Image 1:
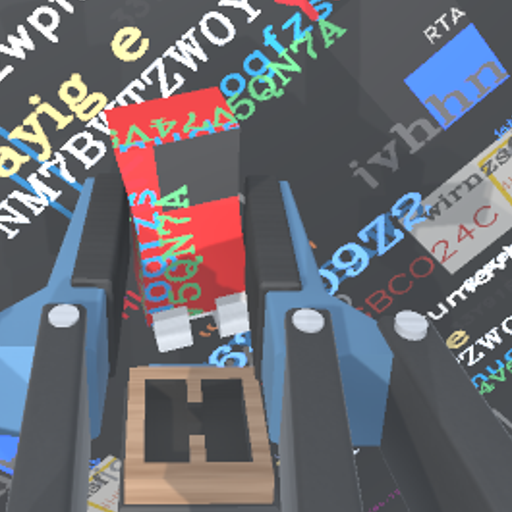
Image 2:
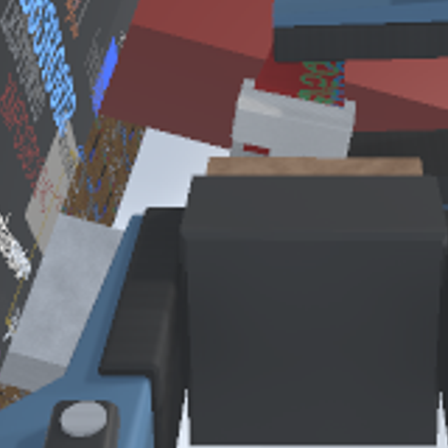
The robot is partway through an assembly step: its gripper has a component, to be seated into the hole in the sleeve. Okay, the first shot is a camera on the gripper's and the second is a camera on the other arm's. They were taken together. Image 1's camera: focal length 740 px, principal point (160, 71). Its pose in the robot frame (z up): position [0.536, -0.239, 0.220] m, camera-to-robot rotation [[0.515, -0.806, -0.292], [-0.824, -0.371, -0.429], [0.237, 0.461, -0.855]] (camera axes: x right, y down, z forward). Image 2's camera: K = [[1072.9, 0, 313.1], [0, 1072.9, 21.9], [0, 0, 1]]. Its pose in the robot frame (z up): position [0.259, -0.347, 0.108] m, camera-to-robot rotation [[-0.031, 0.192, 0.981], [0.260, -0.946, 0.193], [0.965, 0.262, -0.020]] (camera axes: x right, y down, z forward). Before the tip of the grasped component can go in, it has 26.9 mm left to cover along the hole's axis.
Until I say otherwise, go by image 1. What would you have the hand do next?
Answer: Swing the component's rear end 7 degrees right and 6 degrees to the far side, pivoting on its tip. Twist it 11 degrees clockwise, as seen from its rear end. Shift the component 5.3 mm to the near side. Then guide it straight in.

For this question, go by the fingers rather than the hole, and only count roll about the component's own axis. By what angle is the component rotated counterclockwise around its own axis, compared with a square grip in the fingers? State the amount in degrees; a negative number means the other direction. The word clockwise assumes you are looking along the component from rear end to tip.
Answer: +13
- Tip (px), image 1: (196, 307)
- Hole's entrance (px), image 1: (195, 418)
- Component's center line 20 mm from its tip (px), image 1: (186, 237)
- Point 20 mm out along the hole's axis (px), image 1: (196, 349)
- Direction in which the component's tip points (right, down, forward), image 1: [0.13, 0.88, 0.46]
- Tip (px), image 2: (284, 165)
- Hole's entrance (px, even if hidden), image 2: (314, 248)
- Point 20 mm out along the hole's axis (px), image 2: (314, 184)
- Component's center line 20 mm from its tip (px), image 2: (297, 106)
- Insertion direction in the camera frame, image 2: [0.00, 0.35, -0.94]
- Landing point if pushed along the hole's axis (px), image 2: (279, 248)
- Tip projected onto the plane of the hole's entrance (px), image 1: (194, 399)
